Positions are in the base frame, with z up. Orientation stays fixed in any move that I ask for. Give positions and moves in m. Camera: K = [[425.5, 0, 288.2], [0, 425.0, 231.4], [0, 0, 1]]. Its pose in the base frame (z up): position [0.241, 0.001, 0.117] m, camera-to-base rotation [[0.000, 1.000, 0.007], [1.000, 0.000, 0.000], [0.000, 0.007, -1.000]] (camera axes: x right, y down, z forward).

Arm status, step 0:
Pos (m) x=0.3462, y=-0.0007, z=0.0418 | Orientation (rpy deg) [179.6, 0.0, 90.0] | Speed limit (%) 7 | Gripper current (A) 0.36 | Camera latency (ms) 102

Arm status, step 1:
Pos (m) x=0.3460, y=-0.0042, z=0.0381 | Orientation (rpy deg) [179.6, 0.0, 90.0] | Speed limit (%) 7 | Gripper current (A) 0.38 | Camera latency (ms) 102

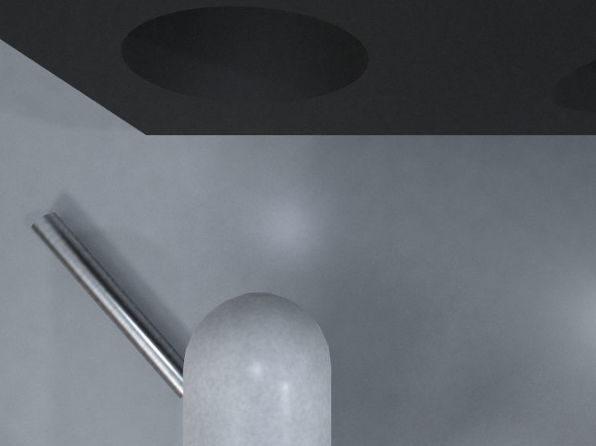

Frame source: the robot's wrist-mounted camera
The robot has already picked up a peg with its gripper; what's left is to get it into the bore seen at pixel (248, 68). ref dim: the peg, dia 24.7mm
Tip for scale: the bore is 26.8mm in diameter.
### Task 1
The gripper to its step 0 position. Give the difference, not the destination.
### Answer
x=0.0002, y=0.0035, z=0.0037
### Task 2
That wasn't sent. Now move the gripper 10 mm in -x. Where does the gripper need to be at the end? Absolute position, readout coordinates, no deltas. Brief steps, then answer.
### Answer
Now at x=0.3460, y=-0.0042, z=0.0381
Move by x=-0.0100, y=0.0000, z=0.0000
x: 0.3460 - 0.0100 = 0.3360
y: -0.0042 + 0.0000 = -0.0042
z: 0.0381 + 0.0000 = 0.0381
Answer: x=0.3360, y=-0.0042, z=0.0381
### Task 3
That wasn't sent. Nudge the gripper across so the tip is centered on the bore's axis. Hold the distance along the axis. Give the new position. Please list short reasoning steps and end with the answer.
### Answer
Now at x=0.3460, y=-0.0042, z=0.0381
Move by x=0.0000, y=0.0006, z=0.0237
x: 0.3460 + 0.0000 = 0.3460
y: -0.0042 + 0.0006 = -0.0036
z: 0.0381 + 0.0237 = 0.0618
Answer: x=0.3460, y=-0.0036, z=0.0618
